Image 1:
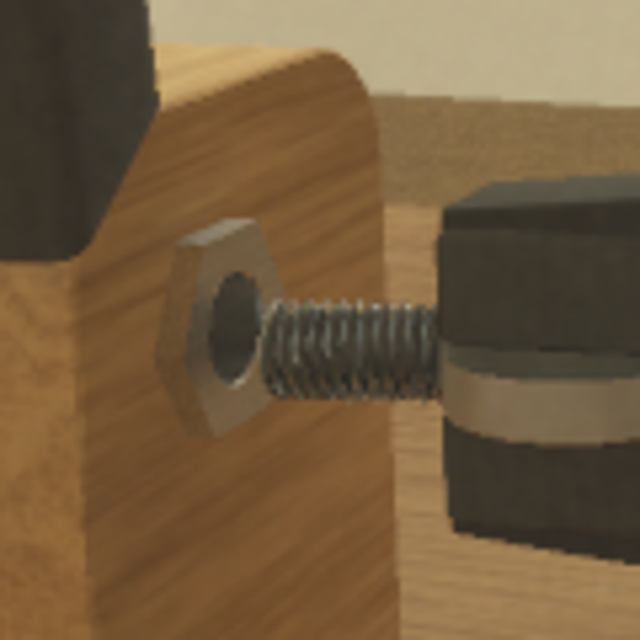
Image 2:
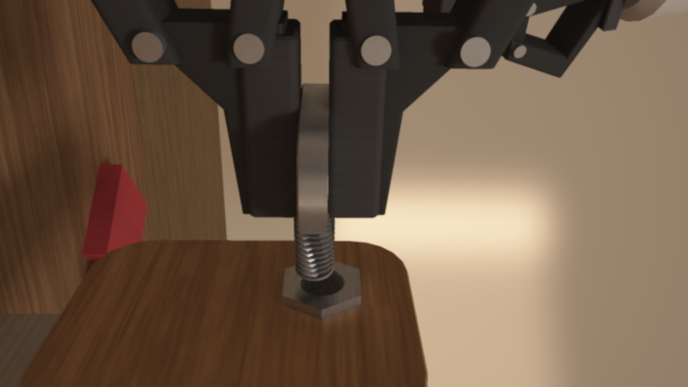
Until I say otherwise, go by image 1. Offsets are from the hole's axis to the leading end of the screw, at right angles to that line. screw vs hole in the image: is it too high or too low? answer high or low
low

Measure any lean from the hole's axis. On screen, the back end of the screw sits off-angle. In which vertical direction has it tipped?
Up

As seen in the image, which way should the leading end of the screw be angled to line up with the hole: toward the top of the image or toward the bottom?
top

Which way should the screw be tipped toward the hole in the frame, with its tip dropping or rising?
rising

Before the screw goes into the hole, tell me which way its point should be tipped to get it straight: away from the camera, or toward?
Away
